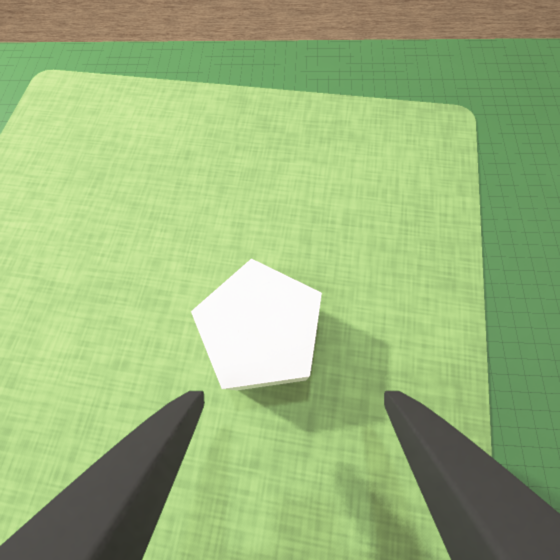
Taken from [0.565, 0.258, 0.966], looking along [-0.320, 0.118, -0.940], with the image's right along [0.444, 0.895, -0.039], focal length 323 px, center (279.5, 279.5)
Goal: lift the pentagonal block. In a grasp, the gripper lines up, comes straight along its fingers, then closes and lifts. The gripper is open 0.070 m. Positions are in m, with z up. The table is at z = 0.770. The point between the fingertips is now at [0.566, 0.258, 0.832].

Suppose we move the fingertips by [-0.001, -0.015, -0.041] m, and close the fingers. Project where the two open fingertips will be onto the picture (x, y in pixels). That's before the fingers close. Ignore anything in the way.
[197, 408] and [335, 408]

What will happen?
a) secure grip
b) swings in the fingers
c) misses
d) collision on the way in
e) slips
c

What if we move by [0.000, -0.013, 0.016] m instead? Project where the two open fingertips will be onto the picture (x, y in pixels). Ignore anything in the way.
[155, 416] and [362, 417]
